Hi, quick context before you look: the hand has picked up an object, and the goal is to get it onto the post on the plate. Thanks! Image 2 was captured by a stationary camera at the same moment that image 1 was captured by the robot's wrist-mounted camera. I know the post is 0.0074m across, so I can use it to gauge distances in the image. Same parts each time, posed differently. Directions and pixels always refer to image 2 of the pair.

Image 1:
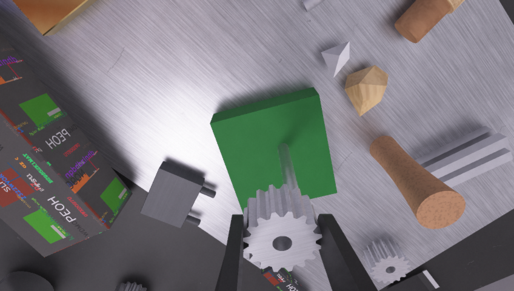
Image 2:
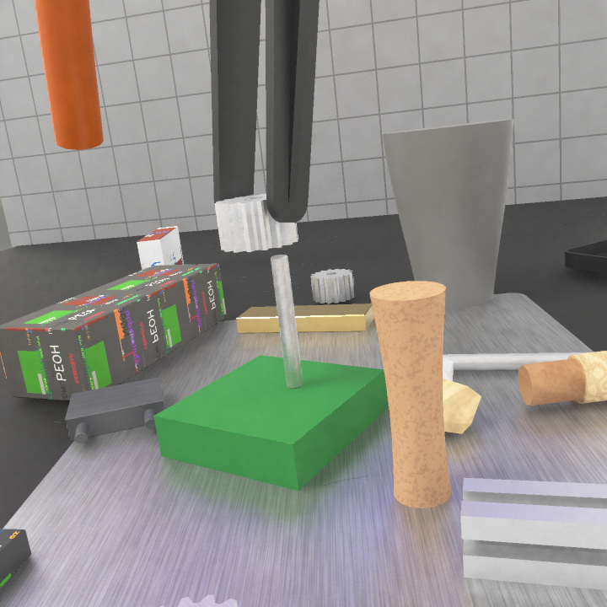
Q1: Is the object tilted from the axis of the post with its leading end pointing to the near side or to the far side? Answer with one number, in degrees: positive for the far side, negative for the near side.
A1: 0.0

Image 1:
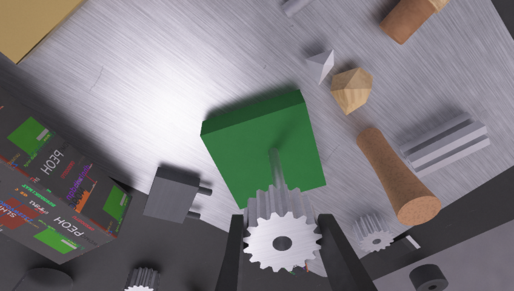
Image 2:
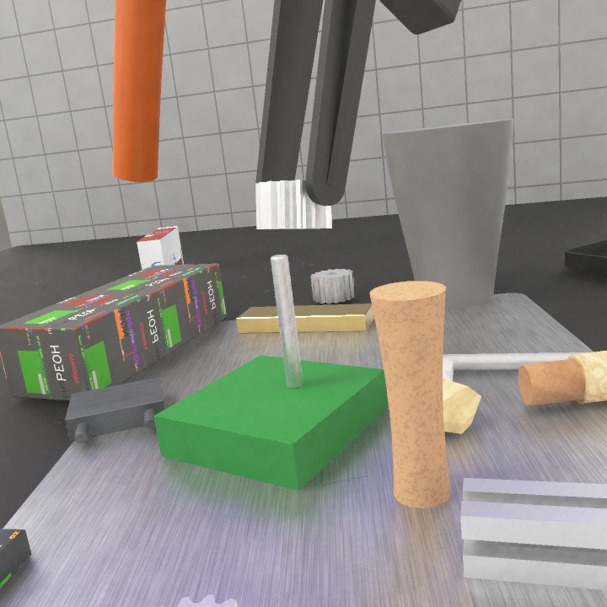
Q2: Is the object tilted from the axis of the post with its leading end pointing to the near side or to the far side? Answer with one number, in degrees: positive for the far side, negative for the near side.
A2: -8.7

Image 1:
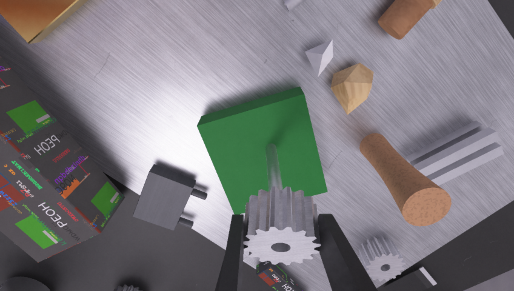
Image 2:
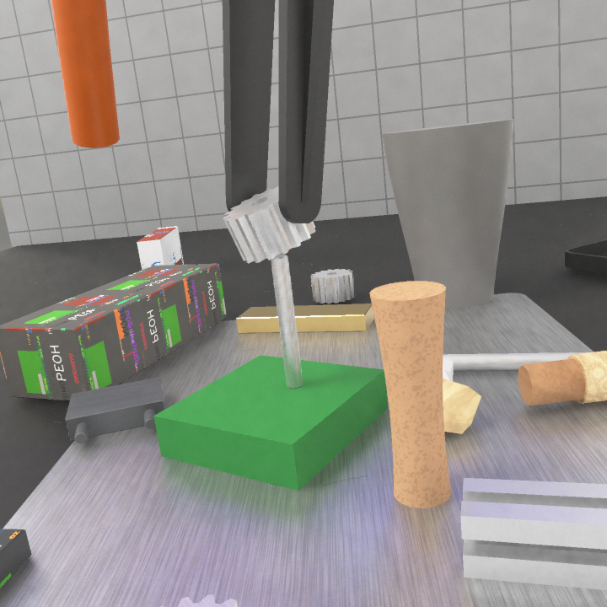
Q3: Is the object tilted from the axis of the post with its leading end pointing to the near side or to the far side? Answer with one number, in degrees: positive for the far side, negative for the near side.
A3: +7.4
